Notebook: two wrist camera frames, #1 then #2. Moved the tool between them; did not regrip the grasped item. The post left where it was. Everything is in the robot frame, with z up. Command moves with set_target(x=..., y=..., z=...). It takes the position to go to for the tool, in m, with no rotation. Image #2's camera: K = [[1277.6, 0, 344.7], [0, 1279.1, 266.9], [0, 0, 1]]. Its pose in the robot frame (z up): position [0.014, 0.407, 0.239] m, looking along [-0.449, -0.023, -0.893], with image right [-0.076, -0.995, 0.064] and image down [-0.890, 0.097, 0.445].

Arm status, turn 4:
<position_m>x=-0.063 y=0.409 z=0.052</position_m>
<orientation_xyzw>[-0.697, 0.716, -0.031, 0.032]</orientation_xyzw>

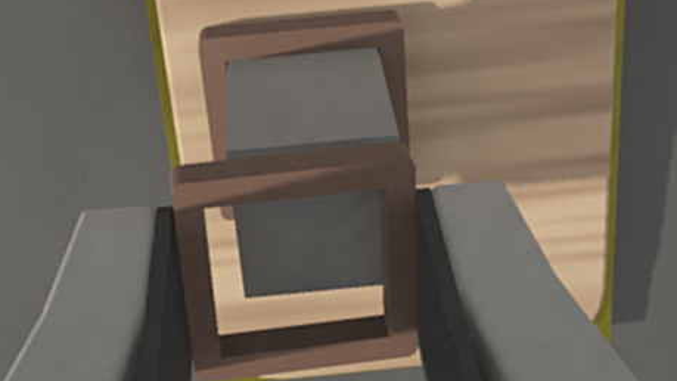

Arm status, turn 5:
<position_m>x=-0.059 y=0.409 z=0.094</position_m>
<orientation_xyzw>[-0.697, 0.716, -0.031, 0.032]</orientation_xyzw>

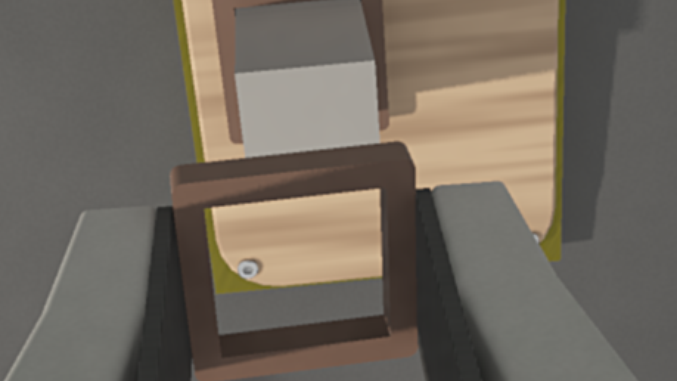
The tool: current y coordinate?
0.409
